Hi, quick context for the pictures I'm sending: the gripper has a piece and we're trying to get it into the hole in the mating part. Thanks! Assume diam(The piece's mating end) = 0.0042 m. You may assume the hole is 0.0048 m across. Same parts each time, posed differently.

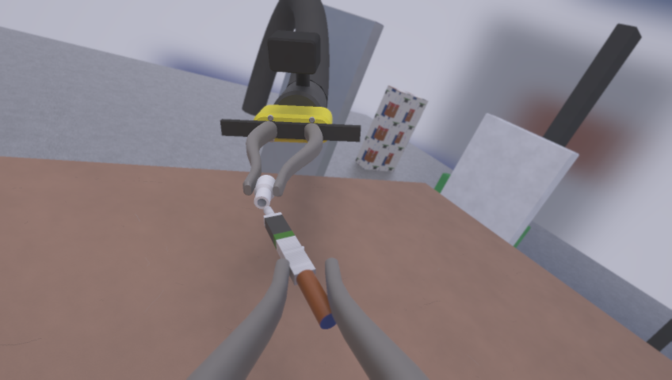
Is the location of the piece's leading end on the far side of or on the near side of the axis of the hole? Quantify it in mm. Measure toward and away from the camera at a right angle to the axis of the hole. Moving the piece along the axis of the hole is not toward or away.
1.6 mm to the near side
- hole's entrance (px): (261, 202)

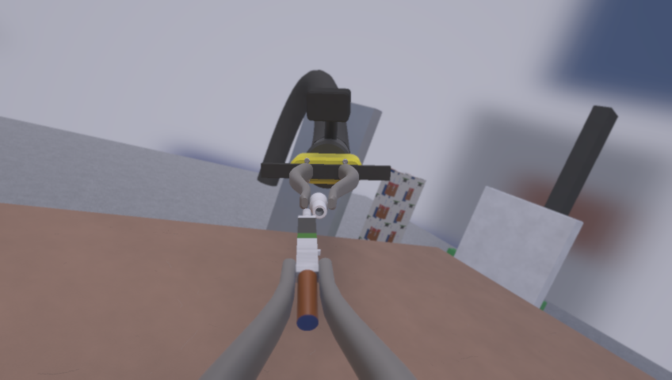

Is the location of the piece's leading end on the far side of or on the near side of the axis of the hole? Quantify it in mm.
3.7 mm to the near side

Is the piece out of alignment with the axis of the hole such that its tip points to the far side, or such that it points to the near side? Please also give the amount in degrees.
12° to the near side
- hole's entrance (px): (319, 211)

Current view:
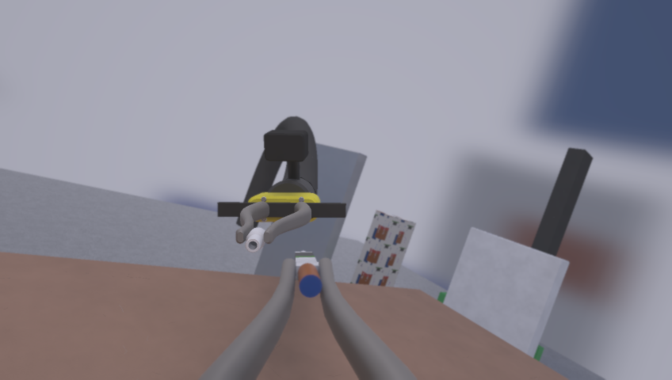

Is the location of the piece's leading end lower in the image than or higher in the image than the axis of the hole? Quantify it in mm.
2.2 mm lower

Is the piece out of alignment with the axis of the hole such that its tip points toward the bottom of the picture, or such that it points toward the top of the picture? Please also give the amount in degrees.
8° down
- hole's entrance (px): (252, 245)

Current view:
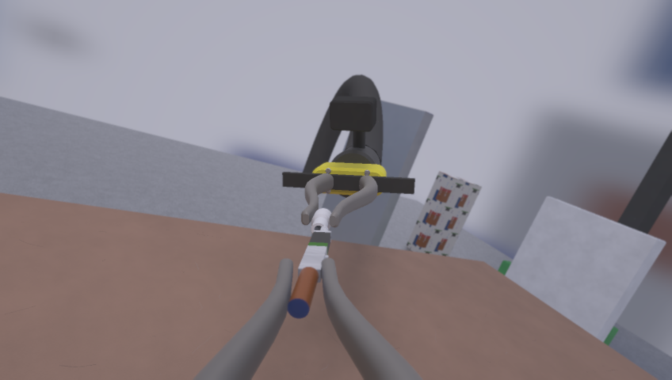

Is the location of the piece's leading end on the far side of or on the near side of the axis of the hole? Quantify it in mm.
1.9 mm to the near side

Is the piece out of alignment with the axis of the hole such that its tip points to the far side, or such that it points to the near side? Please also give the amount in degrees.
0°
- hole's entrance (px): (318, 229)
